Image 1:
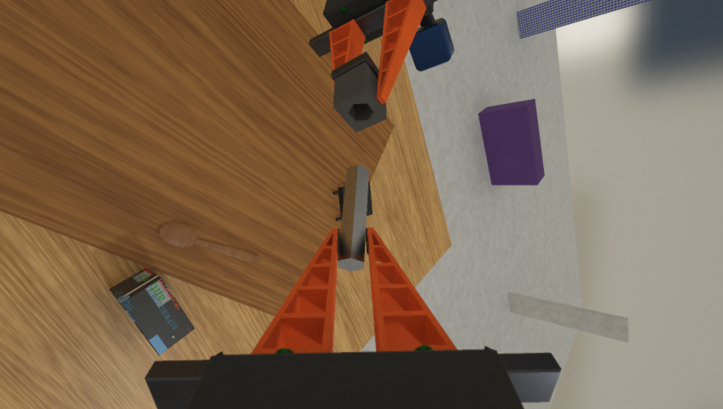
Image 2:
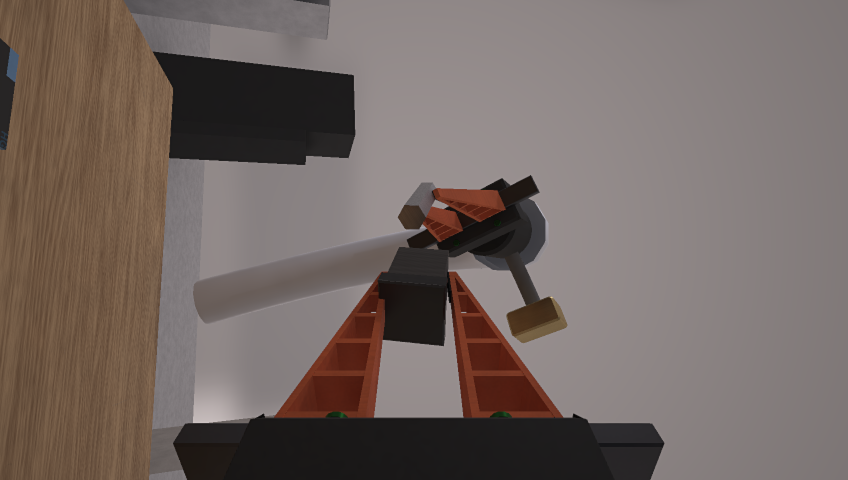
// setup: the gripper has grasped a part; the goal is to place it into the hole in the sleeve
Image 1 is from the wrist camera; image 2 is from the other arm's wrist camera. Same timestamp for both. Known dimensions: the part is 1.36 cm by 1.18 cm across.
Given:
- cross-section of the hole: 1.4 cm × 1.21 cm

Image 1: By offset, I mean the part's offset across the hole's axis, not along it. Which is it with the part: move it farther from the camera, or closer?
Move it closer to the camera, 16.3 mm.
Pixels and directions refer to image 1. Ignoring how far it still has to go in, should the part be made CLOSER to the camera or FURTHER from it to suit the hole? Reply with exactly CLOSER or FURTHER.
CLOSER
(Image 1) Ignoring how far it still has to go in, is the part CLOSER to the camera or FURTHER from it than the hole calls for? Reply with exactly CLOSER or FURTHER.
FURTHER
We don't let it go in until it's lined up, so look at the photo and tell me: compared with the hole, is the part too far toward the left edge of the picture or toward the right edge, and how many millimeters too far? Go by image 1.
Toward the left edge, 1.3 mm
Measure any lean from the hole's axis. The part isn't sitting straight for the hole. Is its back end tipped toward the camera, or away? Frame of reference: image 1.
Toward
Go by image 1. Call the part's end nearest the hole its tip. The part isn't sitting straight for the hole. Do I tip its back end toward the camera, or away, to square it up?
Away
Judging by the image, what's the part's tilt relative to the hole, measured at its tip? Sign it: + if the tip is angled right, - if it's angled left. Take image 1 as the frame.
3°
